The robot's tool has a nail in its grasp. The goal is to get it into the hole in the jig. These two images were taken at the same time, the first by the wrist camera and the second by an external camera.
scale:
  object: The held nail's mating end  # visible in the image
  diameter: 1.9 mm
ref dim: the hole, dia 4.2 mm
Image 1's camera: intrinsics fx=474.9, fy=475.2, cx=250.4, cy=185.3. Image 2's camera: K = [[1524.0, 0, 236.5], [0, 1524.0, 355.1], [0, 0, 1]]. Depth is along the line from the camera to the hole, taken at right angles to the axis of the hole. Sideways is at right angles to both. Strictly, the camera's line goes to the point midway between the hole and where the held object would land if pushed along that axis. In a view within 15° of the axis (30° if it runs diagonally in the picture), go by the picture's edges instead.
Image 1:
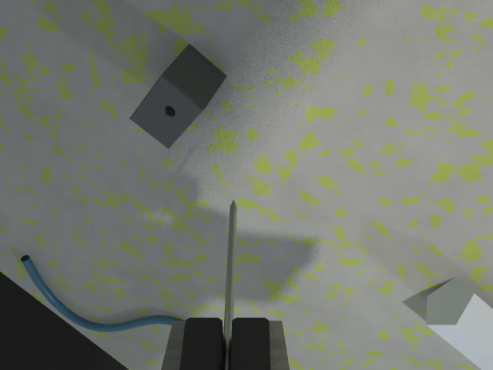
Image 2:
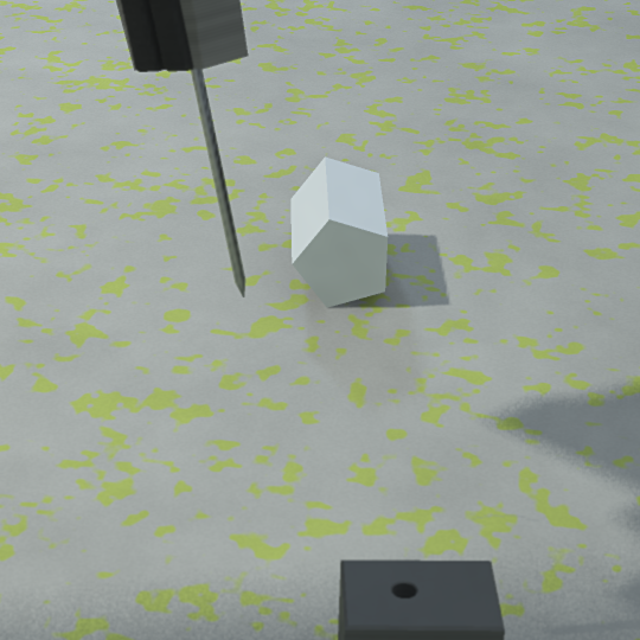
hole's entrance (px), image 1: (169, 111)
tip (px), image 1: (233, 200)
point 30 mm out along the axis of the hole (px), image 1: (129, 162)
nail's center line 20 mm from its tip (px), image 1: (231, 257)
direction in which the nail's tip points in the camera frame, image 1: [0.00, -0.65, 0.76]
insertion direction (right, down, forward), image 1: [0.29, -0.64, 0.71]
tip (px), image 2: (243, 297)
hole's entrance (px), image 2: (404, 589)
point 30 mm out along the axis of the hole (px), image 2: (413, 443)
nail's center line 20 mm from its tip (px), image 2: (220, 184)
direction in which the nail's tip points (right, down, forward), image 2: [0.20, 0.93, 0.30]
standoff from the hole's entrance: 42 mm
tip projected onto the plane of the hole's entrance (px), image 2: (244, 496)
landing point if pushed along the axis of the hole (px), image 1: (273, 115)

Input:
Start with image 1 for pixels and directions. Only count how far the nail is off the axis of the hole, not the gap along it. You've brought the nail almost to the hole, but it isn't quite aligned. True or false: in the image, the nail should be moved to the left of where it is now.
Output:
True

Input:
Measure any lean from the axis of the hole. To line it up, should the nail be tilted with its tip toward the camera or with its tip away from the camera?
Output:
Tilt it 9° with its tip toward the camera.

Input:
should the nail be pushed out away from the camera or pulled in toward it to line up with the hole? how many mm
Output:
pushed out away from the camera, 23 mm

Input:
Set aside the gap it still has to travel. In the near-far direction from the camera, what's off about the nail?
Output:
It's too near the camera.
